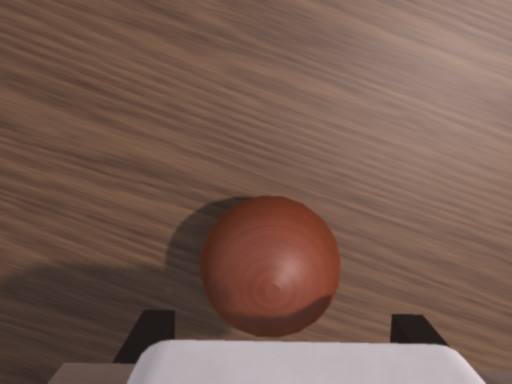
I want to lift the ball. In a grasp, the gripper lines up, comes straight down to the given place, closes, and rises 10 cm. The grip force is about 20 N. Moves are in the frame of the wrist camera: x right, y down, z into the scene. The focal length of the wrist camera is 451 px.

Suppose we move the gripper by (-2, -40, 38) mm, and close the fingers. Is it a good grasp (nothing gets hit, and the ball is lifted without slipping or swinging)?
No

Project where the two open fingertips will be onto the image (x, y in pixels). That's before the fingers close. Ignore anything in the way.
(186, 205) and (358, 208)

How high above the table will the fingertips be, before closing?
49 mm

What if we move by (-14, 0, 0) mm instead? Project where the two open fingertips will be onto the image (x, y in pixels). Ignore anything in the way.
(136, 323) and (349, 327)
